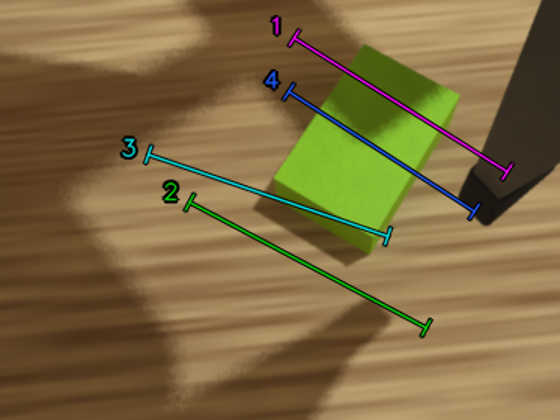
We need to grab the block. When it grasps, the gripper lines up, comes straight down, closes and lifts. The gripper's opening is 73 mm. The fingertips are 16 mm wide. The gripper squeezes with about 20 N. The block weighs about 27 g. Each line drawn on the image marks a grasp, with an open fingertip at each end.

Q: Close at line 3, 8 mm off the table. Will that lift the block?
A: No.
